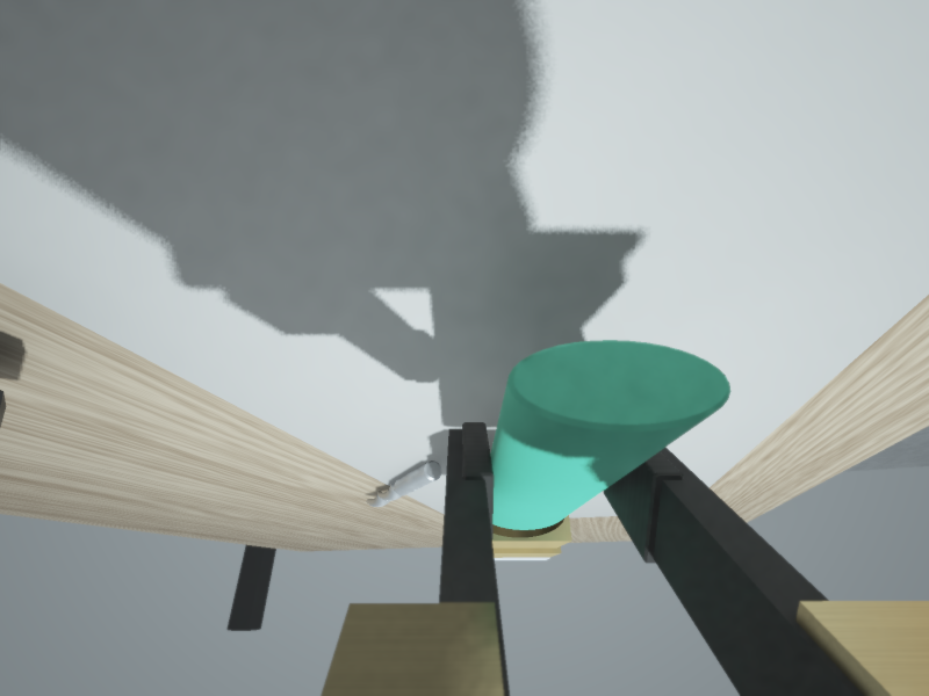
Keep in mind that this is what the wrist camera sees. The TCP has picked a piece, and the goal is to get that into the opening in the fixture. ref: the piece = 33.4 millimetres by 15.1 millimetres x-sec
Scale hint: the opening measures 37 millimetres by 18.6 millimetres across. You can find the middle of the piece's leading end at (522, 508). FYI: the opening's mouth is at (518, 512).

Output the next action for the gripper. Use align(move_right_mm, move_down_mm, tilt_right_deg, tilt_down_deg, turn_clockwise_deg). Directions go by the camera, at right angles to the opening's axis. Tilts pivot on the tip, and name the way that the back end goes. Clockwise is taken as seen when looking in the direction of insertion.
align(-0.2, -0.2, 0, 0, 0)
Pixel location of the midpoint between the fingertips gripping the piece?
(545, 458)
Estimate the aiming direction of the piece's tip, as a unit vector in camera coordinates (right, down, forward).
[-0.01, 0.49, 0.87]
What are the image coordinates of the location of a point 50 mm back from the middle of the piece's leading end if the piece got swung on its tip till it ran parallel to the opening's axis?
(546, 477)
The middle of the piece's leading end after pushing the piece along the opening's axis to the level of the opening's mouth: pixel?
(519, 512)
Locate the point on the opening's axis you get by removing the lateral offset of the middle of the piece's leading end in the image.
(521, 508)
